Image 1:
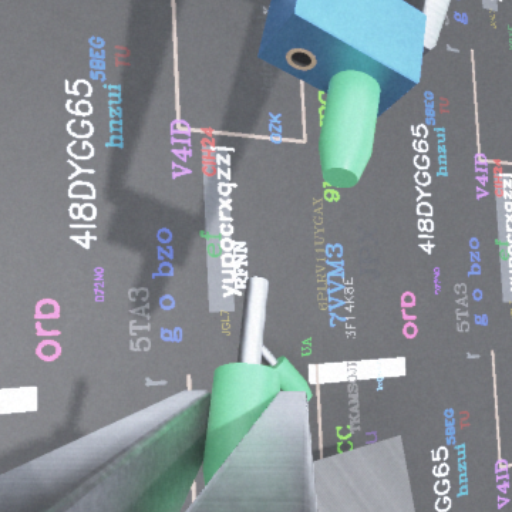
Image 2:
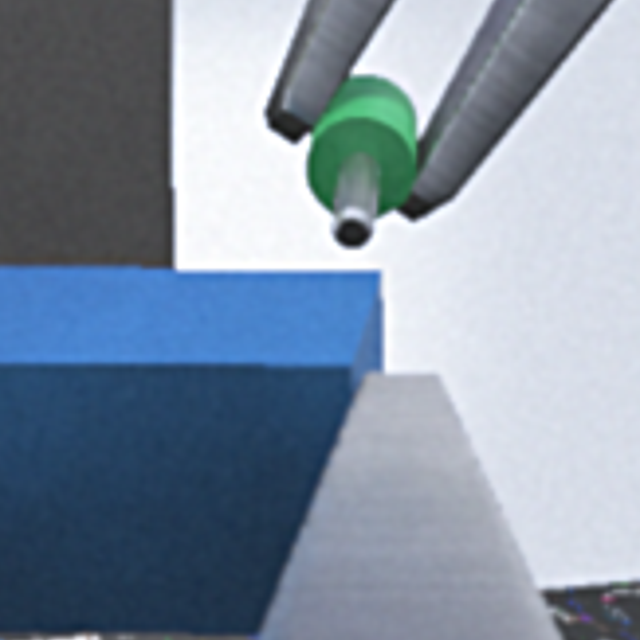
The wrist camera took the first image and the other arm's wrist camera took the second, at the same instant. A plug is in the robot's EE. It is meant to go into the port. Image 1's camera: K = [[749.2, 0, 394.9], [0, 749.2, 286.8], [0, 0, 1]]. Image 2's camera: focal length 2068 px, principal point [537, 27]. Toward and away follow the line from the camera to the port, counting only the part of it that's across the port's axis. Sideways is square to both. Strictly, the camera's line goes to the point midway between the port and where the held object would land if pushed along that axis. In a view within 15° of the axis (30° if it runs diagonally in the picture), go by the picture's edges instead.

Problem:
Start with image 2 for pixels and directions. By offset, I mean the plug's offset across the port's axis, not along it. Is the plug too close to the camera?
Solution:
No.
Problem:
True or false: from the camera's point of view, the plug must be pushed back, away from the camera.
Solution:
False
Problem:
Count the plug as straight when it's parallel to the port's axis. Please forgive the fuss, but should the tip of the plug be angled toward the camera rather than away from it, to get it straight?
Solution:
Yes
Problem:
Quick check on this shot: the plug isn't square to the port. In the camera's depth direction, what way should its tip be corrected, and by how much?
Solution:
Toward the camera, 2.7°
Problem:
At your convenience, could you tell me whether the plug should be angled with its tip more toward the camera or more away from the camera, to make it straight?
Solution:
Toward
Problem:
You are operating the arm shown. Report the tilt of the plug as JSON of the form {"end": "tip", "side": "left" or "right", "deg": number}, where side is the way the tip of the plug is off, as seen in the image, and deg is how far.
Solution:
{"end": "tip", "side": "right", "deg": 5.0}
